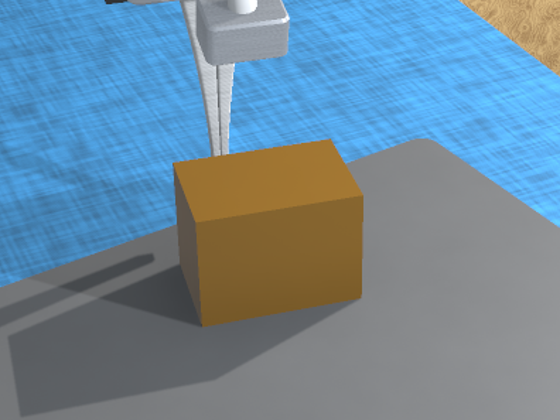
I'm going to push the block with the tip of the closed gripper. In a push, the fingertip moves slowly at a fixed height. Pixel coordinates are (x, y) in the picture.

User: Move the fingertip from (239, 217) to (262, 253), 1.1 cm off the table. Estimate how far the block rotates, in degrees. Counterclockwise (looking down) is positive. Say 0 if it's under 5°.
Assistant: 0
